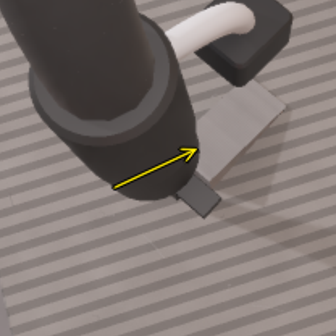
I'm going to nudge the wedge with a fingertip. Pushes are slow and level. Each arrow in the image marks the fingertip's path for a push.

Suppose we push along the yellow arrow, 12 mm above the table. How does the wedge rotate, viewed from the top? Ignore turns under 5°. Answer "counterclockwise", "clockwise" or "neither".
neither
